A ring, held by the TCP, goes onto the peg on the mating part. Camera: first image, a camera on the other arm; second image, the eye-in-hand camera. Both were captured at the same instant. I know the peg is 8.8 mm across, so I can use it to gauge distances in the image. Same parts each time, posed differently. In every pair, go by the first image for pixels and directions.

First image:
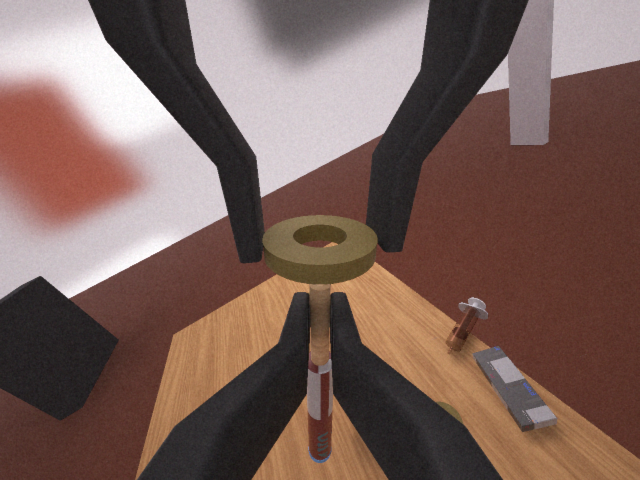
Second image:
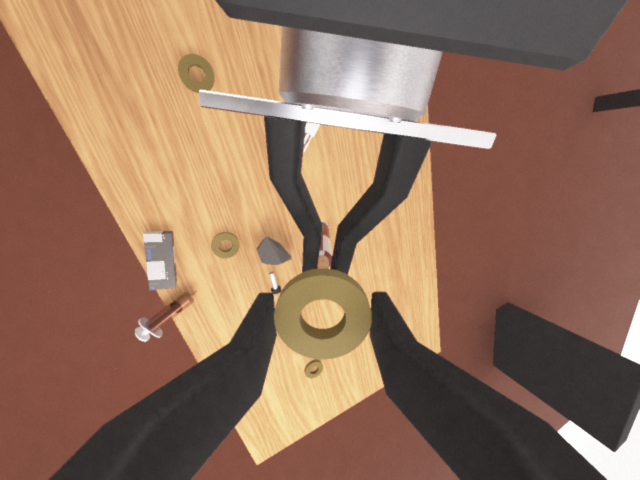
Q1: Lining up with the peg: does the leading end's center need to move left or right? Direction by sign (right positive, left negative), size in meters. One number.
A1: 0.0000

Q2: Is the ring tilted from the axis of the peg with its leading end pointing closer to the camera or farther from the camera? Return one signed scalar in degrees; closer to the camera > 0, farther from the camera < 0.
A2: 0

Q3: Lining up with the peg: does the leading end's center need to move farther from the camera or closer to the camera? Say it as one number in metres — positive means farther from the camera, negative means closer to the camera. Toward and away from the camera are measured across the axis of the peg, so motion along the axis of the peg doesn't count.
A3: 0.0000

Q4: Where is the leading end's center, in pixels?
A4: [320, 252]

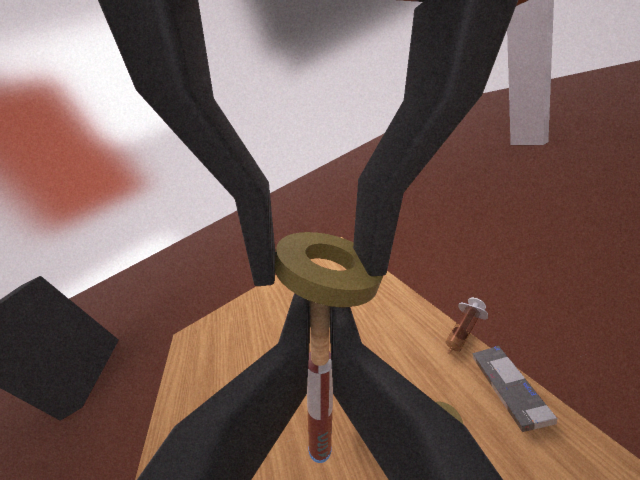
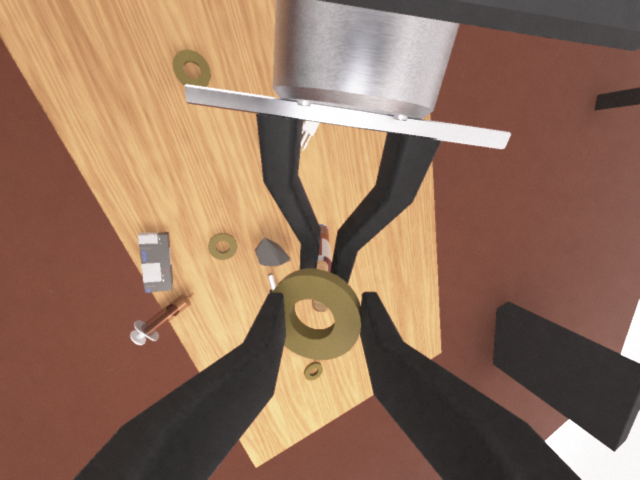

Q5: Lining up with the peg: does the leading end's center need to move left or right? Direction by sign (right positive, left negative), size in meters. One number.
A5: -0.0025

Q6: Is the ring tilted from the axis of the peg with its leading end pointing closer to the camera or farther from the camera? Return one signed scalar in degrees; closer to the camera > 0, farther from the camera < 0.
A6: 2

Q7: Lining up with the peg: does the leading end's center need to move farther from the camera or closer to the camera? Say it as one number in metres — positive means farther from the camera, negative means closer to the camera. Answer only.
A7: 0.0003

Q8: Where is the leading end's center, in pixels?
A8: [326, 271]

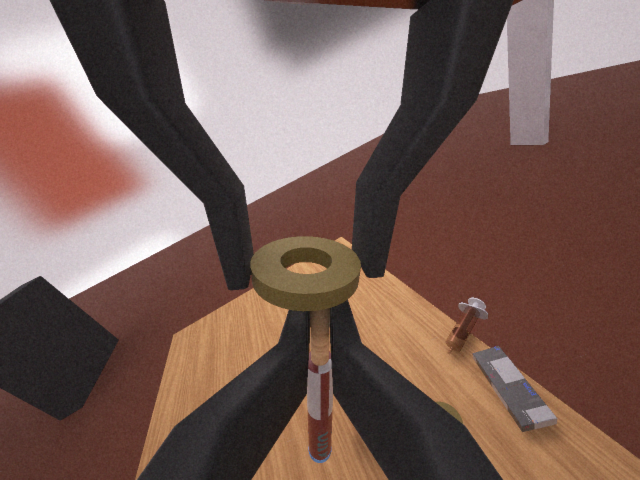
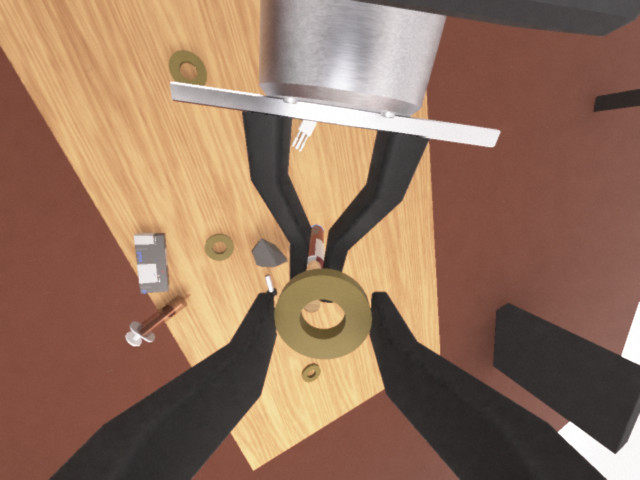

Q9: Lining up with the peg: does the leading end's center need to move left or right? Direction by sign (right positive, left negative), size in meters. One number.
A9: 0.0056

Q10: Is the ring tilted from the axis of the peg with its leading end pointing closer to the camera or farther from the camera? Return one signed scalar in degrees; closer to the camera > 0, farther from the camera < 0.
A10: 0

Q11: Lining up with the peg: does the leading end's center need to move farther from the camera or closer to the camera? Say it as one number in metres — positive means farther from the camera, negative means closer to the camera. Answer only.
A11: 0.0005

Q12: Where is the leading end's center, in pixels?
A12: [306, 275]

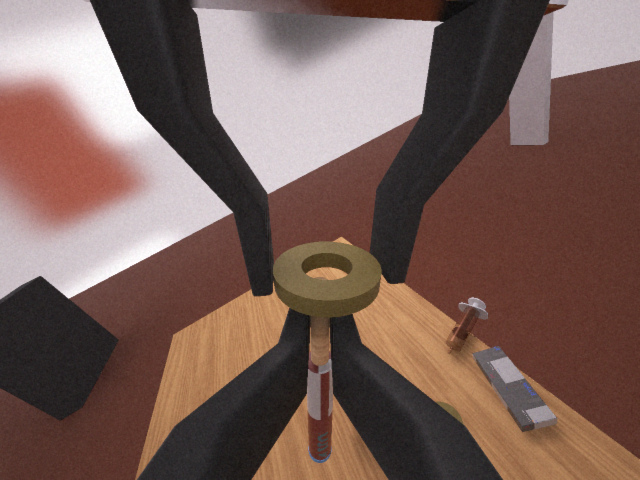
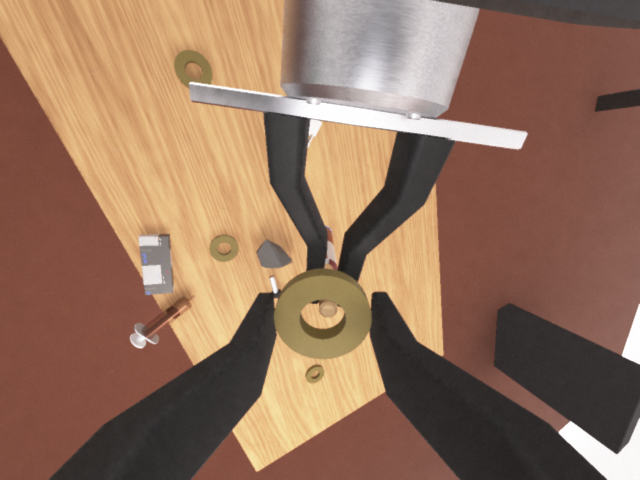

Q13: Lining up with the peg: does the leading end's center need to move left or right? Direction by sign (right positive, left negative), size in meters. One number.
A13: -0.0027

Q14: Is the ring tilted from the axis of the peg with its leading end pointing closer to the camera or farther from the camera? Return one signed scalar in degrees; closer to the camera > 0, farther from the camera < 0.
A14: 0

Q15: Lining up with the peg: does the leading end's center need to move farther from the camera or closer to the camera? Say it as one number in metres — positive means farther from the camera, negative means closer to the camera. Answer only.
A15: 0.0005

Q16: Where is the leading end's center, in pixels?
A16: [326, 280]

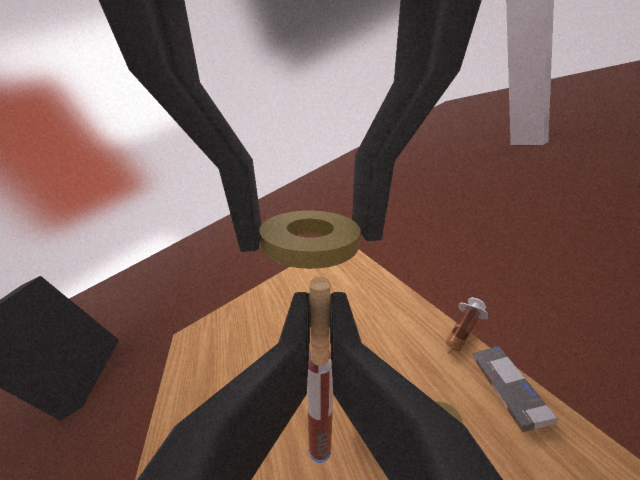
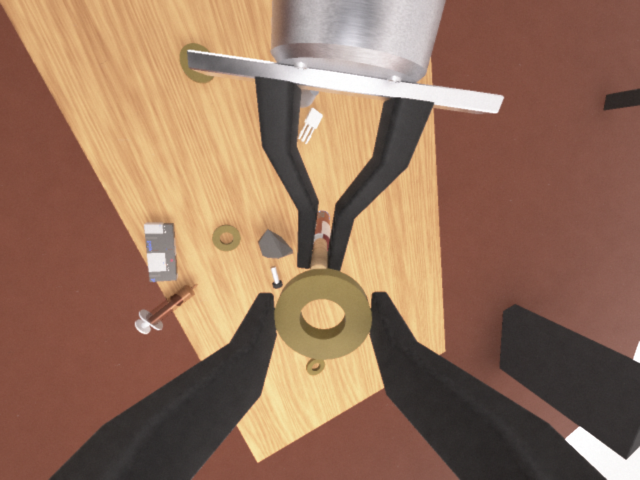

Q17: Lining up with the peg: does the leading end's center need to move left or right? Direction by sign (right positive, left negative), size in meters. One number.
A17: 0.0039

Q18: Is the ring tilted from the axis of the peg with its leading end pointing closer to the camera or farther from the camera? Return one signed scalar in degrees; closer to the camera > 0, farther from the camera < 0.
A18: 0

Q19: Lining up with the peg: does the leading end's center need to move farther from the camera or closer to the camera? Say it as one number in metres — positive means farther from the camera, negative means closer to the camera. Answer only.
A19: -0.0126

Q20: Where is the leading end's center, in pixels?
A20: [310, 242]
